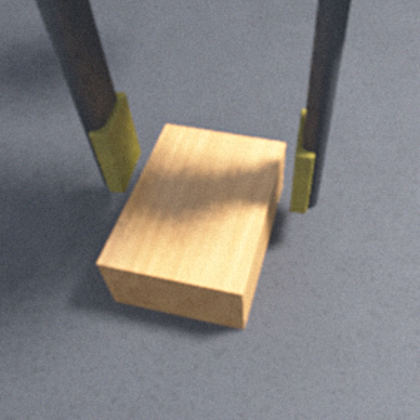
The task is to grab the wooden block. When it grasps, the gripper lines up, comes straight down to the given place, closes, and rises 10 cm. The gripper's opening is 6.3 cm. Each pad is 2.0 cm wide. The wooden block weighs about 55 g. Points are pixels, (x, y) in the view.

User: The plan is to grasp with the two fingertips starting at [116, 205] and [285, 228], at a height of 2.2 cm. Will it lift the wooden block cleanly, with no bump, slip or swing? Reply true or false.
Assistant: true
